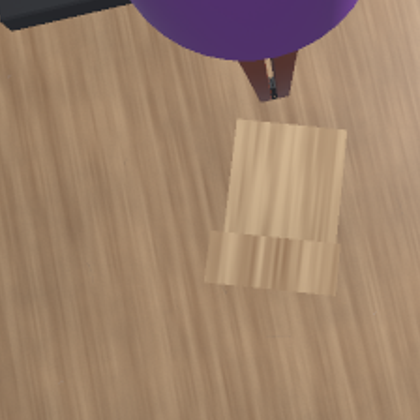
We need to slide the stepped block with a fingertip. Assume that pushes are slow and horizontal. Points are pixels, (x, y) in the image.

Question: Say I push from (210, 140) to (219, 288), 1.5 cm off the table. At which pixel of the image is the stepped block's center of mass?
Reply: (279, 232)

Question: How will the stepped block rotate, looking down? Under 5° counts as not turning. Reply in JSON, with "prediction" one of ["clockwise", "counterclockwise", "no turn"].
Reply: {"prediction": "counterclockwise"}
